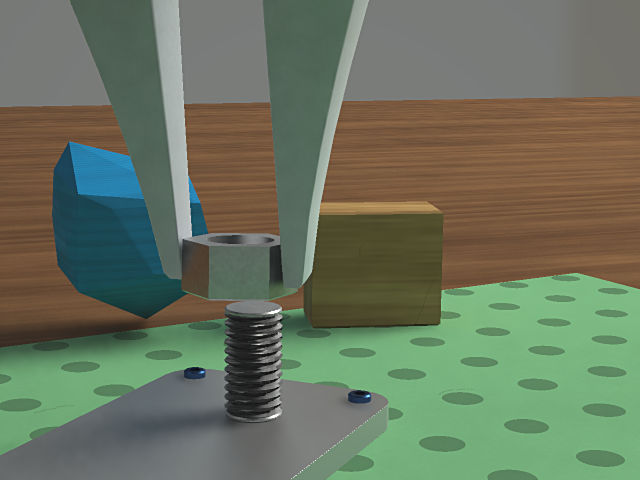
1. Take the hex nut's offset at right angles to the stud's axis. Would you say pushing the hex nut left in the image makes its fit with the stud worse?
Yes
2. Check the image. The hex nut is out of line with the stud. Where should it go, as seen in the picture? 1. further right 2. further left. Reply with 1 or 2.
1
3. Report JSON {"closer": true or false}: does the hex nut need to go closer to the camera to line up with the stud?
{"closer": false}
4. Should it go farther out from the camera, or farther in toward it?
Farther out from the camera, 7.8 mm.
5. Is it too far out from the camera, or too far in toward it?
Too far in toward the camera, 7.8 mm.
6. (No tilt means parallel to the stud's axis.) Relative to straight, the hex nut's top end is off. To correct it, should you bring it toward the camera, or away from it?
toward
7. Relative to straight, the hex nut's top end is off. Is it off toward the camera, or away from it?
away
